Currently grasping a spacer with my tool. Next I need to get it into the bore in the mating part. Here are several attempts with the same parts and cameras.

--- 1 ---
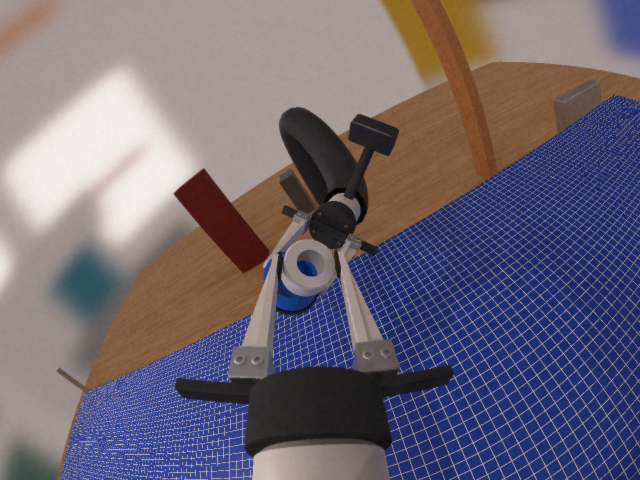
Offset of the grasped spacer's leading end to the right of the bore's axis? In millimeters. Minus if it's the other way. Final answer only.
9.6
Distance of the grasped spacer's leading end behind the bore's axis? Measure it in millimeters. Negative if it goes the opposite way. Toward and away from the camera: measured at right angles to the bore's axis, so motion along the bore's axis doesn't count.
-3.1
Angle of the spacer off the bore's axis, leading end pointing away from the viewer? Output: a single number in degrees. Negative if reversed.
4

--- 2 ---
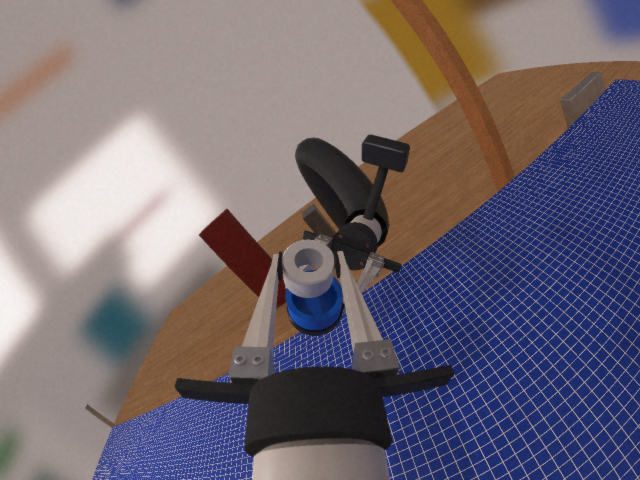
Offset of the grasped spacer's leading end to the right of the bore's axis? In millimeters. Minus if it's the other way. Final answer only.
-3.7
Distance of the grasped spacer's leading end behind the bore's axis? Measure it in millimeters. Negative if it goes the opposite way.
4.3
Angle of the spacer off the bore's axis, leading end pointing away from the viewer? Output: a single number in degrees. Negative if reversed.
0

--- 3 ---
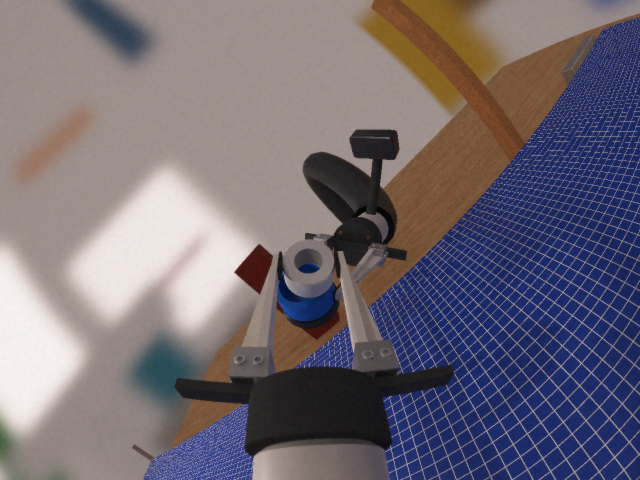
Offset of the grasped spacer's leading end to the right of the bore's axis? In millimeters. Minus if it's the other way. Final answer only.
7.3
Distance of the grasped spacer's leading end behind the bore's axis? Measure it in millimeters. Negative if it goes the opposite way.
-2.7
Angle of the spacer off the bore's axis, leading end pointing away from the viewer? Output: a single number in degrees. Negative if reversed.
14

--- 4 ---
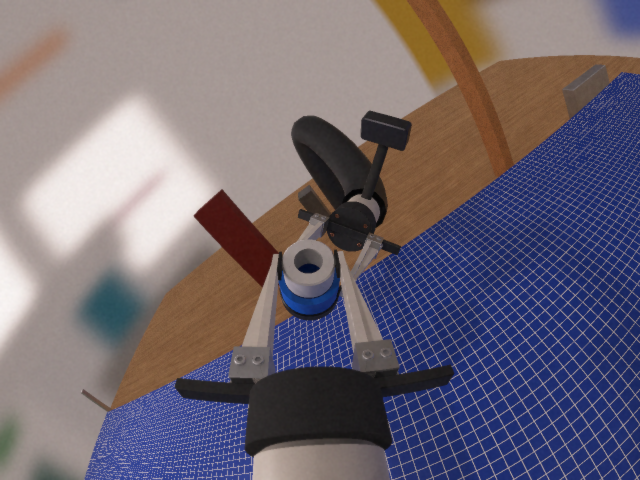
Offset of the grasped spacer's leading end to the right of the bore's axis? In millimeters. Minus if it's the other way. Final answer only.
0.0
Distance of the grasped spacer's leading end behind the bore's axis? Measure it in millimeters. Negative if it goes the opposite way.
0.0
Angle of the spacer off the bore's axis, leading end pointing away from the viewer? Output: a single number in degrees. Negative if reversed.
0

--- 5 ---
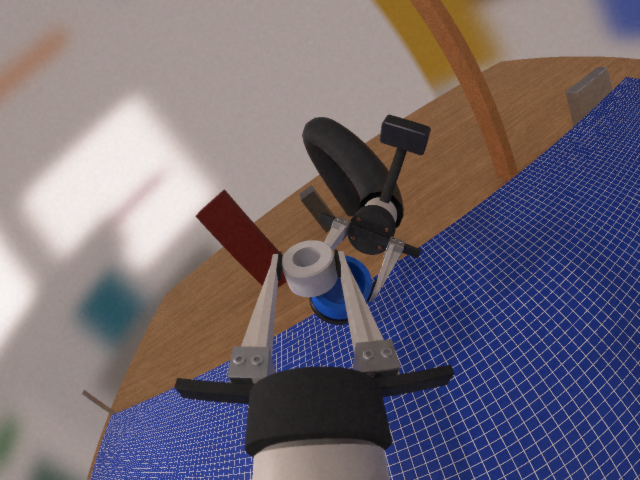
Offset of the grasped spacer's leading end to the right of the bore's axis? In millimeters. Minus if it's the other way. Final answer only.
-21.8
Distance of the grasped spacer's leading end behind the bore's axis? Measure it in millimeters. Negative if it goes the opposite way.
-2.4
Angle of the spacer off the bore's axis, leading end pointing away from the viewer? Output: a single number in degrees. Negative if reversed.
-16

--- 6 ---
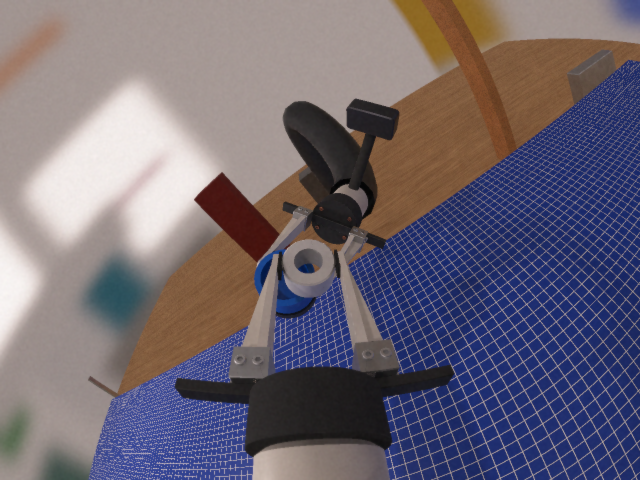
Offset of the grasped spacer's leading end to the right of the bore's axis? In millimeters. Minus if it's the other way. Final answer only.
18.7
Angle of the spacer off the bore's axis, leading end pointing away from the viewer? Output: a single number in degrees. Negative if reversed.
-4

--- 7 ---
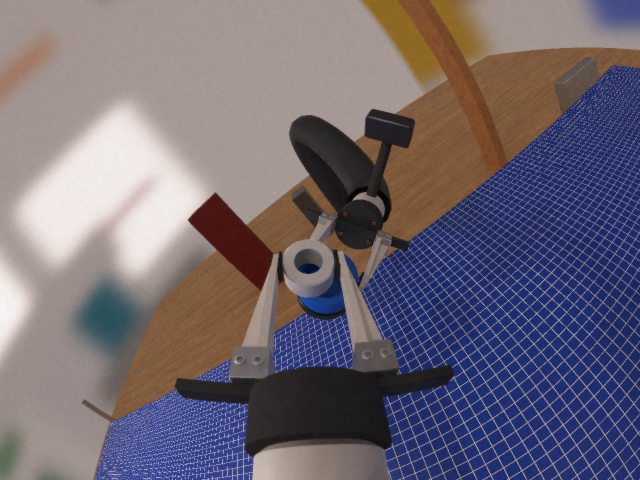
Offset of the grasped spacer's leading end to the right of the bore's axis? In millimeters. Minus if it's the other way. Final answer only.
-13.9
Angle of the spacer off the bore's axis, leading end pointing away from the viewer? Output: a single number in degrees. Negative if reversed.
1

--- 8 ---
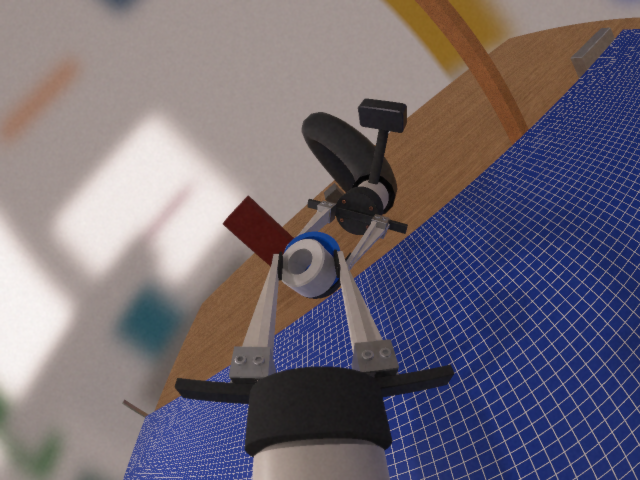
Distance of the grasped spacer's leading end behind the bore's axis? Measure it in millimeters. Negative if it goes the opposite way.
-21.2
